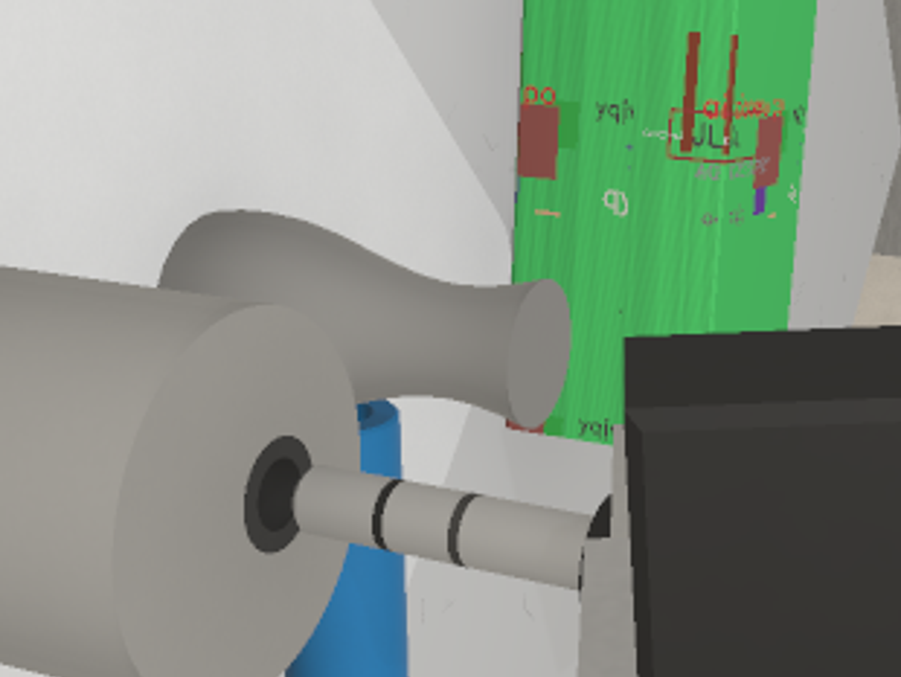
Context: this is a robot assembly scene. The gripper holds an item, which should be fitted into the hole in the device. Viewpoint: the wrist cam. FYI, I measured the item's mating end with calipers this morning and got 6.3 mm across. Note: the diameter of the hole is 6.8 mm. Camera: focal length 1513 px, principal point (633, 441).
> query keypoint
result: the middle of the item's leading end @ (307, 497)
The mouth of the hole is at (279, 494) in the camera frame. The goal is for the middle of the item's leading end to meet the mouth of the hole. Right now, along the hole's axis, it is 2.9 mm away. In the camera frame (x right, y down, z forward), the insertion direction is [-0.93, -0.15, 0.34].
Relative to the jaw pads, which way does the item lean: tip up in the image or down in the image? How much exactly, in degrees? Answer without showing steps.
0°
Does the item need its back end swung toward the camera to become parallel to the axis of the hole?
no
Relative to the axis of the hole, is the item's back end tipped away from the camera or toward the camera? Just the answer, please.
toward
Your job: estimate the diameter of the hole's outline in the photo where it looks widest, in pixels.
75
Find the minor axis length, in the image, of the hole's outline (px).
41
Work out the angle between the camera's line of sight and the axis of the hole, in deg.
58
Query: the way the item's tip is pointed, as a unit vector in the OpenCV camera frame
[-0.91, -0.15, 0.38]
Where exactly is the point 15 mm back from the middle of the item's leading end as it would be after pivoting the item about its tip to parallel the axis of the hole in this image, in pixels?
(455, 525)
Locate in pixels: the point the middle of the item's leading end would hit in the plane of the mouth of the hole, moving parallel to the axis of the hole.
(280, 492)
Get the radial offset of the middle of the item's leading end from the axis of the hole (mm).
0.2
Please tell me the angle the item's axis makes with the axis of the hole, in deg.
3
